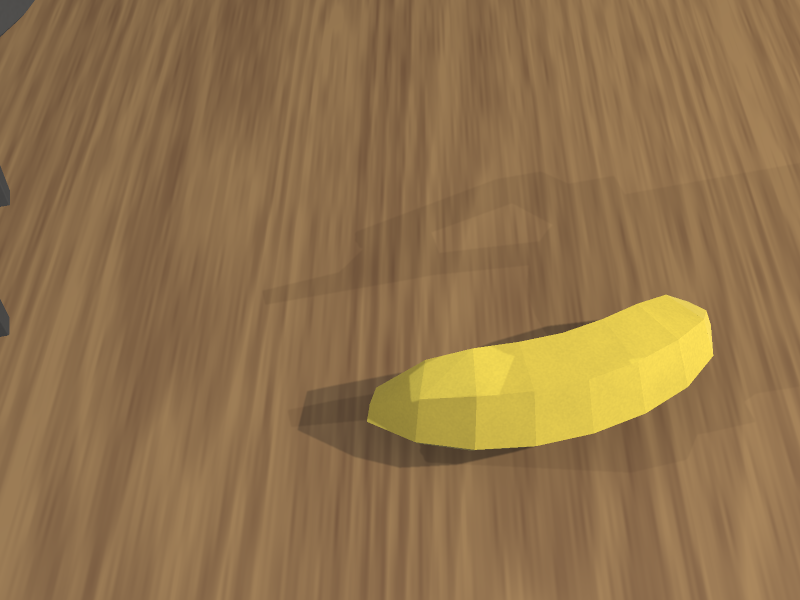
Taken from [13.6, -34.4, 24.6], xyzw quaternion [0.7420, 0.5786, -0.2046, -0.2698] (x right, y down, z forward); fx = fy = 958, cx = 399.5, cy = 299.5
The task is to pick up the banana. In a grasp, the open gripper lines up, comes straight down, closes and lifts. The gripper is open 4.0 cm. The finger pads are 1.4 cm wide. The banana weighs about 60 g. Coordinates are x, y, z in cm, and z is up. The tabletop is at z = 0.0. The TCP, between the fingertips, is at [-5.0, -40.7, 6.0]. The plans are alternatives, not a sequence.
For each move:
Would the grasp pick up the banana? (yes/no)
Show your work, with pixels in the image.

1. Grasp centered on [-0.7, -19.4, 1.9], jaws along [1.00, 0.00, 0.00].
Open fingertips: [731, 283] and [795, 385]
Their height above the table: 1.9 cm
Way in: clear.
Between the pads: nothing. They close 0.7 cm to the side of it.
Answer: no

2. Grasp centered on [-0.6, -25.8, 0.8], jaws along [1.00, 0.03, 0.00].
Open fingertips: [532, 347] and [582, 456]
Their height above the table: 0.8 cm
Way in: clear.
The fingers overlap it by 2.2 cm from their tips.
Width at the pads: 3.4 cm
Once gripped, the pads press on it head-on.
Weight: about 60 g
Center of mass: [562, 378], 0.4 cm horizontally from the middle of where it's gripped
The pads can hold that.
Answer: yes

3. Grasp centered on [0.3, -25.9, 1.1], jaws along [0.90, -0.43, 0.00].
Open fingertips: [559, 480] and [571, 364]
Their height above the table: 1.1 cm
Way in: a finger hits the banana at [579, 327].
Answer: no
